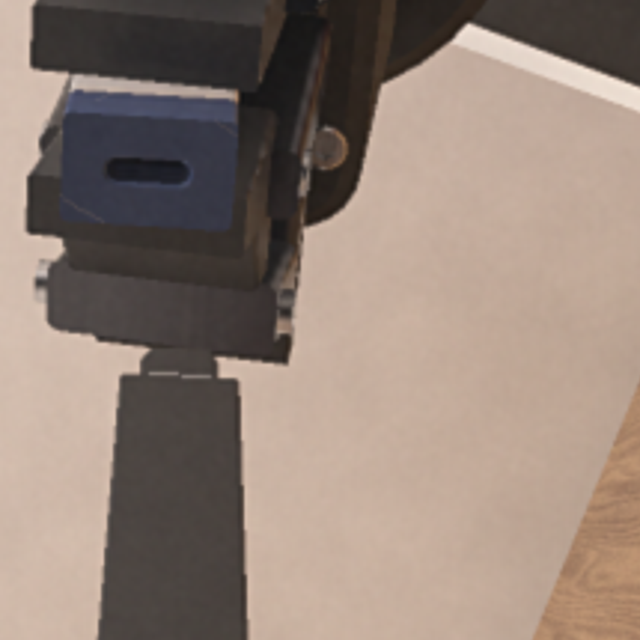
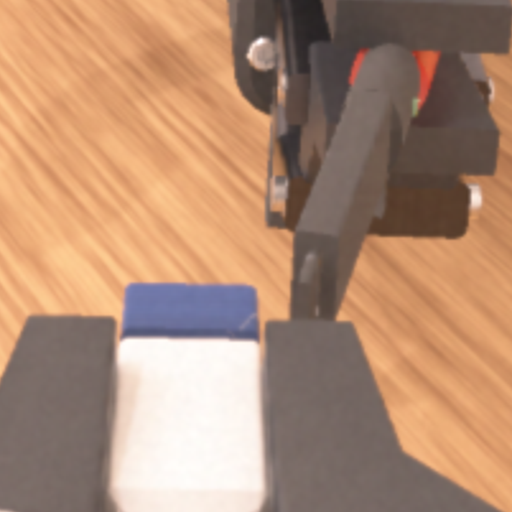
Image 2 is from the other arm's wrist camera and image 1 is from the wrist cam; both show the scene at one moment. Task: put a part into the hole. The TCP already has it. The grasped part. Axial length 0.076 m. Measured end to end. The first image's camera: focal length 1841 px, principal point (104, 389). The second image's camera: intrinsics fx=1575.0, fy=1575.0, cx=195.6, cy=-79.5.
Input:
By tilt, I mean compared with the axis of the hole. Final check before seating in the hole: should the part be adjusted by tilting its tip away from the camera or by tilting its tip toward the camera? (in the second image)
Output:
It should be adjusted by tilting its tip 2° away from the camera.

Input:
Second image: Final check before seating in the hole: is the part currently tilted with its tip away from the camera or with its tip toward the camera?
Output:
It is tilted with its tip 2° toward the camera.

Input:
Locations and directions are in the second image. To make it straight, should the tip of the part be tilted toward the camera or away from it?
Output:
The tip should be tilted 2° away from the camera.

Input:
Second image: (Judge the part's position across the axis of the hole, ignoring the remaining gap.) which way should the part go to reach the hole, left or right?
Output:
left

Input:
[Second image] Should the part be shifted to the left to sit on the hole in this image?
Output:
Yes

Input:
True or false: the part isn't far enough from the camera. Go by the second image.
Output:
False

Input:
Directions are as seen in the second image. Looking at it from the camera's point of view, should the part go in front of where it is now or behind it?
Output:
front

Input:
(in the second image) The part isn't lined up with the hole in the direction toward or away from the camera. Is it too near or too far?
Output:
Too far

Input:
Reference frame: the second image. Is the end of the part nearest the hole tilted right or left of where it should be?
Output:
left
